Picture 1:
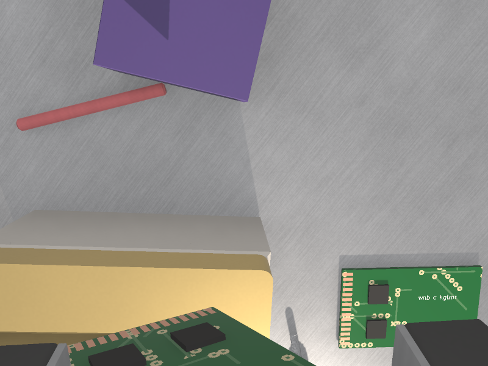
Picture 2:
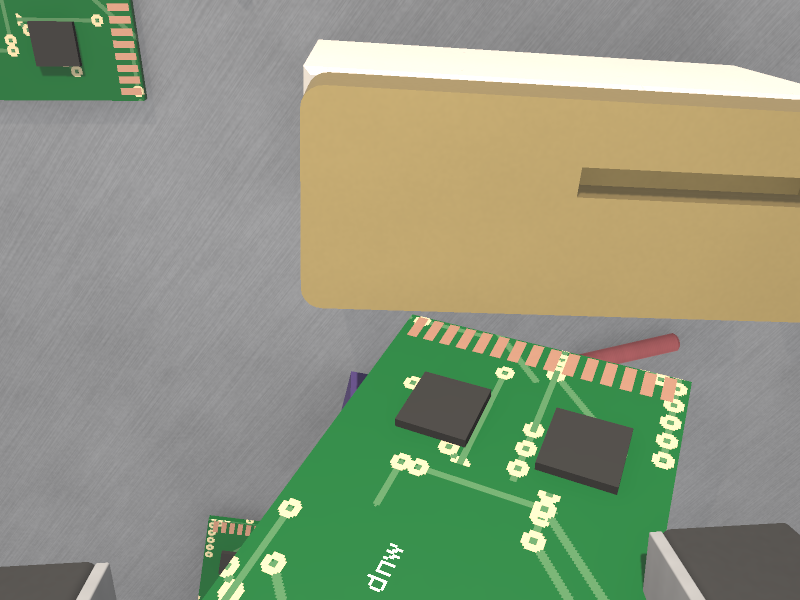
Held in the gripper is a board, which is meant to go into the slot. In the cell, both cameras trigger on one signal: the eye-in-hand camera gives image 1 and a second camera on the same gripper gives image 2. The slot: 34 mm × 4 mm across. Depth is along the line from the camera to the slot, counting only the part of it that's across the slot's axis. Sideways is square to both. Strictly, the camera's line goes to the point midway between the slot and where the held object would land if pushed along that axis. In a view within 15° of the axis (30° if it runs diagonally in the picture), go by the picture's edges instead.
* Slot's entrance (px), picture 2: [705, 188]
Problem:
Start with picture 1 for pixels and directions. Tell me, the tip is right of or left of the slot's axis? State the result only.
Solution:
Right
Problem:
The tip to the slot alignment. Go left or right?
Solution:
Left
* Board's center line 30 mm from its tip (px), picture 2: [438, 575]
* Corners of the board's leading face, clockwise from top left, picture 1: [52, 349], [212, 306], [213, 313], [53, 357]
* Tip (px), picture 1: [141, 329]
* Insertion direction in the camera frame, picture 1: [-0.05, -0.18, 0.98]
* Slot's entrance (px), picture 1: [55, 339]
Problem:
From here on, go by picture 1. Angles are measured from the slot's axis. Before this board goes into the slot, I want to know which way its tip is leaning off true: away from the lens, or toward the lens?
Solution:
Away from the lens
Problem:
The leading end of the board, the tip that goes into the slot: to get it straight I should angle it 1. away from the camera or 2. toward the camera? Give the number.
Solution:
2
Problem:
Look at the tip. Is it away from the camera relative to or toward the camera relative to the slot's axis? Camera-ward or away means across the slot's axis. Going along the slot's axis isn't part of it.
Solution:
Toward
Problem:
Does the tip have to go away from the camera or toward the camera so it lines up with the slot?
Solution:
Away
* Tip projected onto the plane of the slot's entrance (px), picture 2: [508, 280]
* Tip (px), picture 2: [541, 349]
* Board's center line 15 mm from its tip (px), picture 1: [167, 356]
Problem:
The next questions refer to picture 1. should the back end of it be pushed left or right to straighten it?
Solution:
left
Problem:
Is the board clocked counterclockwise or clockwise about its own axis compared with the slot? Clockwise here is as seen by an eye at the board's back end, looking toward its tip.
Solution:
Counterclockwise
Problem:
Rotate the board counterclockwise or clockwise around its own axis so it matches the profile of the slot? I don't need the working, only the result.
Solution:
Clockwise
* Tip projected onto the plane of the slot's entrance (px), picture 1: [156, 288]
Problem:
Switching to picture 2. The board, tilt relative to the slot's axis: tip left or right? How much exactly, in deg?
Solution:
Right, 28°
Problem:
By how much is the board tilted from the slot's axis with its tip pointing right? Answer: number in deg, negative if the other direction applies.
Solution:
28
